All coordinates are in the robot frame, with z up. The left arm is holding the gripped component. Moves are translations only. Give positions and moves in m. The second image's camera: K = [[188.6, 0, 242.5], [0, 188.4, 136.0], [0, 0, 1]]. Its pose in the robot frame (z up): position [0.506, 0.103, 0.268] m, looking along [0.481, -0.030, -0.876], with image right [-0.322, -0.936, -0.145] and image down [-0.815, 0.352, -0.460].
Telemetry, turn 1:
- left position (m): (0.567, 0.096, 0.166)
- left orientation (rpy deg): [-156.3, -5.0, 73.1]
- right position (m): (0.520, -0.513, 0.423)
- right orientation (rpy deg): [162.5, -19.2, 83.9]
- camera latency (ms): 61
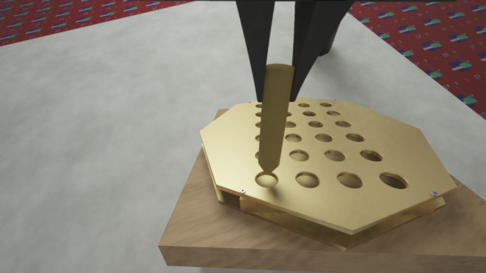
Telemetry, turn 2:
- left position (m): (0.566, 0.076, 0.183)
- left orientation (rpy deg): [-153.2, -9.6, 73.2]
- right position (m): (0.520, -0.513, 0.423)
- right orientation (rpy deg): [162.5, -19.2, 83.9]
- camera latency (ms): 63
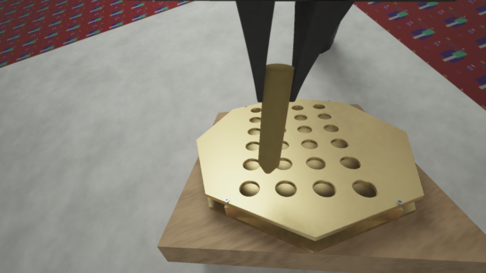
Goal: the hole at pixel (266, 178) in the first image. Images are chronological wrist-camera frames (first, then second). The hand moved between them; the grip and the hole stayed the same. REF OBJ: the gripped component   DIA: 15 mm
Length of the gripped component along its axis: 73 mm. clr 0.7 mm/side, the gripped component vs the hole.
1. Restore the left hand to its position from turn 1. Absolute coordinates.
(0.567, 0.096, 0.166)

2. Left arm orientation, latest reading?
[-153.2, -9.6, 73.2]
